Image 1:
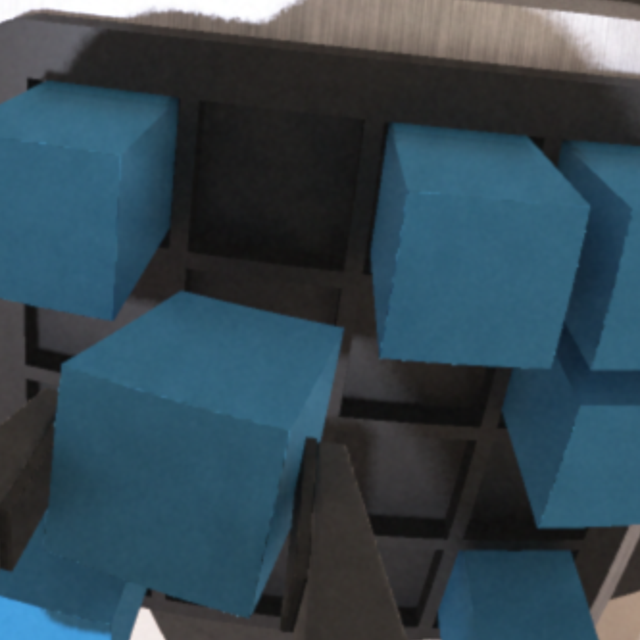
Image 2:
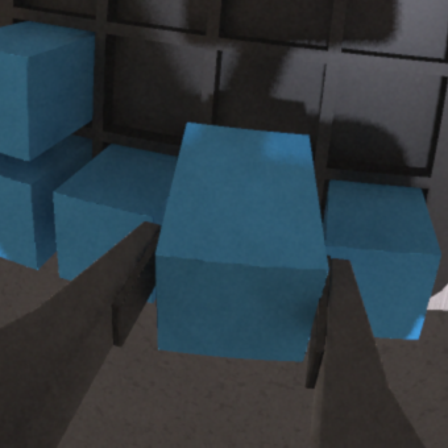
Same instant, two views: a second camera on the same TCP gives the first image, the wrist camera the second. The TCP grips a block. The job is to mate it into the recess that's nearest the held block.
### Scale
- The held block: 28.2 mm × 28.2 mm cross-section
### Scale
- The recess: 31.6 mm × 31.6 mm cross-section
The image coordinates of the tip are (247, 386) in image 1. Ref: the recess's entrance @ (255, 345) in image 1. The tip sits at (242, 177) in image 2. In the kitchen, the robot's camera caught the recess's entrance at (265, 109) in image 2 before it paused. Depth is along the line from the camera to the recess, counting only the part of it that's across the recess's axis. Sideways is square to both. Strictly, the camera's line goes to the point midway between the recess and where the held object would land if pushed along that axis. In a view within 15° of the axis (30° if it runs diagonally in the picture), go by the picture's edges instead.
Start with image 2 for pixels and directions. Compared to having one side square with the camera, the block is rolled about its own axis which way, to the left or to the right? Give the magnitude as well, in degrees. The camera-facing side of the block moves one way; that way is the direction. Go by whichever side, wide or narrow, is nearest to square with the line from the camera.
3° right

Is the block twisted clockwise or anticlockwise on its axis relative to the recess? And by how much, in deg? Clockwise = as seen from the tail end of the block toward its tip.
2° clockwise

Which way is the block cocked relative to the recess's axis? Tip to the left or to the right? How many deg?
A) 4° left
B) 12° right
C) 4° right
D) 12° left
D

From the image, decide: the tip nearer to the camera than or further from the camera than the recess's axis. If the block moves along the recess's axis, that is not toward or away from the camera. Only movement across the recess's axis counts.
Further

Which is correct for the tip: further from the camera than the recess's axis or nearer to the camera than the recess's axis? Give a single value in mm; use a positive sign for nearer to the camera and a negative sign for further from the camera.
-8.7

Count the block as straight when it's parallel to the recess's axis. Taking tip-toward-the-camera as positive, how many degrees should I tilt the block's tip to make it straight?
-8 degrees

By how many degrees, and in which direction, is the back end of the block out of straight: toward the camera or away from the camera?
8°, away from the camera
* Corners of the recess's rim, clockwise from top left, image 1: (185, 268), (341, 288), (321, 415), (177, 395)
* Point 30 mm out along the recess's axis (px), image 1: (237, 427)
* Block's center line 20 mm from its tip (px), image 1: (212, 429)
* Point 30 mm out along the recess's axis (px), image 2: (248, 145)
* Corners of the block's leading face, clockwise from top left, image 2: (187, 122), (308, 135), (292, 224), (182, 214)
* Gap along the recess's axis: 29.4 mm
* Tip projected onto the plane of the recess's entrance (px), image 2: (260, 137)
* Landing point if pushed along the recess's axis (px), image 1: (263, 309)

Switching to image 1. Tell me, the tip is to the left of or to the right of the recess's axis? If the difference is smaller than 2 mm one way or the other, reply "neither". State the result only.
neither
